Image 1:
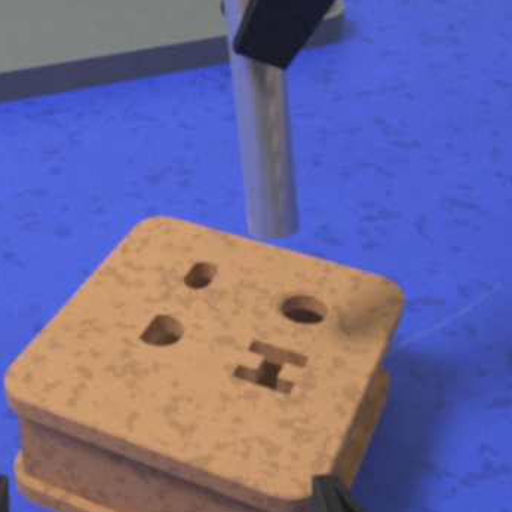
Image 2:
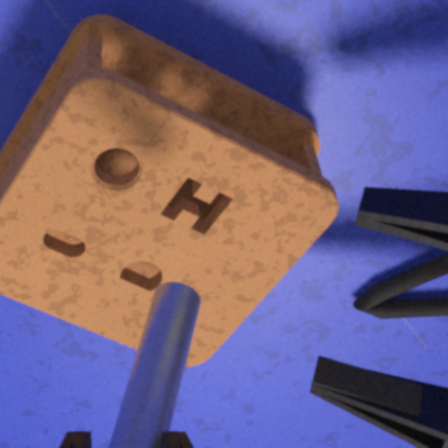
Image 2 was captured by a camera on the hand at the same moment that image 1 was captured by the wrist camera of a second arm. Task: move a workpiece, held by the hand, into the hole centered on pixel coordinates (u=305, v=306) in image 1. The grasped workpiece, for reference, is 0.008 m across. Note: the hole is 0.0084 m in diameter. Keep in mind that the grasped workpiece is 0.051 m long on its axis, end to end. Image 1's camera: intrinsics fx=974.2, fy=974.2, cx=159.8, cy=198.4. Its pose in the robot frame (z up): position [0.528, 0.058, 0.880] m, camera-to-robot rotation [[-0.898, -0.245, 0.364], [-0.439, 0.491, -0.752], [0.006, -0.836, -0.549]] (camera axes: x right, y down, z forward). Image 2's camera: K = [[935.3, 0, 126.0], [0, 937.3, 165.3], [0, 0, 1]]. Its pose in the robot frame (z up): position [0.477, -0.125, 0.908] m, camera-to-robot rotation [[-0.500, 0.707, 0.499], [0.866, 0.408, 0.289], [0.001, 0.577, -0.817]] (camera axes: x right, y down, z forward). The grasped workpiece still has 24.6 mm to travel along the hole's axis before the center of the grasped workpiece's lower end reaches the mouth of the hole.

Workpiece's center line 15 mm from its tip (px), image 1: (265,138)
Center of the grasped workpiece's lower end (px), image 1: (274,229)
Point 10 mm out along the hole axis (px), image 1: (310,262)
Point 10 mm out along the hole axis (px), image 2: (116,202)
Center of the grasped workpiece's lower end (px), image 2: (177,298)
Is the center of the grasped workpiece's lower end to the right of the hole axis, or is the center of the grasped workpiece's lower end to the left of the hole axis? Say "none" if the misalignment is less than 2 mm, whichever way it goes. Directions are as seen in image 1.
Left
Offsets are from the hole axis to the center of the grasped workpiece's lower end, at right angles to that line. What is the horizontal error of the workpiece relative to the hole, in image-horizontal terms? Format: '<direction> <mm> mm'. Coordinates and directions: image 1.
left 6 mm
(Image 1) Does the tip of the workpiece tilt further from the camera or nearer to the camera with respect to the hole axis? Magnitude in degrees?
12° nearer
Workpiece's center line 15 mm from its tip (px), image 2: (157,370)
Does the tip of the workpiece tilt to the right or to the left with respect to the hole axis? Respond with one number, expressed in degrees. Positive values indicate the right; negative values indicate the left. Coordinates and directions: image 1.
+10
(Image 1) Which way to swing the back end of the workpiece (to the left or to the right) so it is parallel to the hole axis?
Right
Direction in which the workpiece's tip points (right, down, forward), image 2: [0.24, -0.65, 0.72]
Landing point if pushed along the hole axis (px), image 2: (171,208)
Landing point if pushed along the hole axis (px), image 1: (264,347)
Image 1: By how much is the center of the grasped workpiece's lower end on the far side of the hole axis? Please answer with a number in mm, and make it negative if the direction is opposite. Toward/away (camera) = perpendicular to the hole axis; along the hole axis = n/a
-12
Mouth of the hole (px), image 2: (116,169)
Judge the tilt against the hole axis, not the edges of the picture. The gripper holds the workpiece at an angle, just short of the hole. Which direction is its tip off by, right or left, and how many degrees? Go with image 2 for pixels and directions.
Right, 14 degrees
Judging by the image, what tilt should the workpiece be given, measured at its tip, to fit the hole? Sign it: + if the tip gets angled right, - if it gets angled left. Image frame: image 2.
-14°
